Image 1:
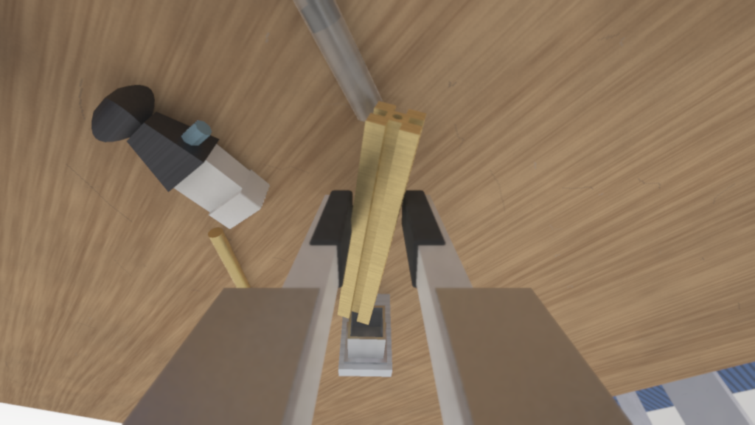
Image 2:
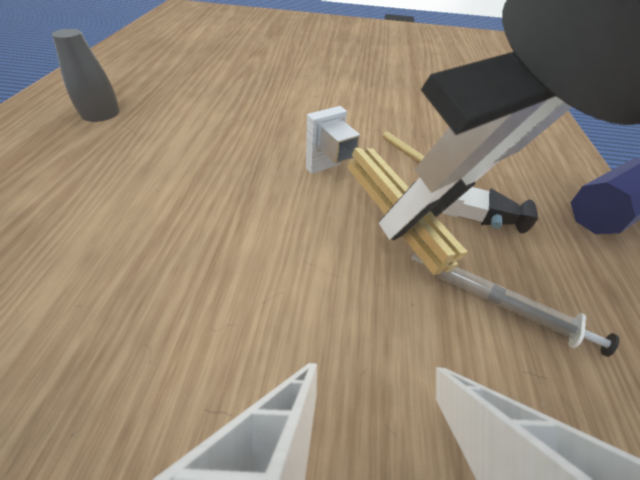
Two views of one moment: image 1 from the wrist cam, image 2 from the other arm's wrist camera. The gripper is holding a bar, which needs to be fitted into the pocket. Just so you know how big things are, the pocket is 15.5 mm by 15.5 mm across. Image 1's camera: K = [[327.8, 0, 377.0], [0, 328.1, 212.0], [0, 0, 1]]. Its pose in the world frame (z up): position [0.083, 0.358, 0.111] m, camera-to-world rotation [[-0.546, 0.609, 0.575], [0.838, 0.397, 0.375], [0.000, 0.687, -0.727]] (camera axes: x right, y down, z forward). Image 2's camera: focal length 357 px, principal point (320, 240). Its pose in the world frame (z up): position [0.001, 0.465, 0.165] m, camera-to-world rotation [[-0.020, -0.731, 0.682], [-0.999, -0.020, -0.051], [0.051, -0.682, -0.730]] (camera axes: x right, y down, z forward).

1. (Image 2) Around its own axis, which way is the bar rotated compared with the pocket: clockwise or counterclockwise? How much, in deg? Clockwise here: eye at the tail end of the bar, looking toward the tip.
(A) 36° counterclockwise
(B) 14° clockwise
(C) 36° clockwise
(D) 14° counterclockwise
B
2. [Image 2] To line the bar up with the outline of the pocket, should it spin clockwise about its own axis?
No
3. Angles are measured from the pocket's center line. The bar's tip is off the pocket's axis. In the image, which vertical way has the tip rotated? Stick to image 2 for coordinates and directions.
Up
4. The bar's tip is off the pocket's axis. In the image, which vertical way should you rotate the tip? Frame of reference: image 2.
Down
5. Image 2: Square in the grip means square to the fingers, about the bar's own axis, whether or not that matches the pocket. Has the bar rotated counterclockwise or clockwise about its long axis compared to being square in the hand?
Clockwise
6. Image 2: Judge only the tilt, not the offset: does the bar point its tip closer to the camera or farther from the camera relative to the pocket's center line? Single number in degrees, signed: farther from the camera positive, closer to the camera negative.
+3
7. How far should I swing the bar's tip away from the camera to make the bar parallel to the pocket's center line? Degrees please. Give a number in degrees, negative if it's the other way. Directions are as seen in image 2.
-3
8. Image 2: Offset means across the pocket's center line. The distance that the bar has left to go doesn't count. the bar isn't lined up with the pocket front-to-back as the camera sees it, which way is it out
back, away from the camera
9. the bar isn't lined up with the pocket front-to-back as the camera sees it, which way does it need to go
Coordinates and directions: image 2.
forward, toward the camera
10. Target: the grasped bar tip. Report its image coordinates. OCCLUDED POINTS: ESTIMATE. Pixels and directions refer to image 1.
(357, 306)
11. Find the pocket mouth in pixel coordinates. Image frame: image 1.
(367, 321)
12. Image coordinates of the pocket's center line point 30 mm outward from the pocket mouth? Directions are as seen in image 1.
(368, 286)
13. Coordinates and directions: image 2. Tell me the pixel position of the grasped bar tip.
(359, 157)
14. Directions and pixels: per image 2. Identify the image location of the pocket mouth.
(347, 149)
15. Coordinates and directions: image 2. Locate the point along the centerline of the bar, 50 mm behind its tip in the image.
(400, 205)
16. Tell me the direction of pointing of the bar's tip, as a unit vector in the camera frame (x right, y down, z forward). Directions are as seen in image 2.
[-0.42, -0.70, 0.58]
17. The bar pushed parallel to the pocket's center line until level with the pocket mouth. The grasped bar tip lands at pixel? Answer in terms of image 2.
(352, 151)
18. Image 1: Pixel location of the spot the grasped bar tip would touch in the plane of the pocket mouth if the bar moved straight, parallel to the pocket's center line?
(357, 315)
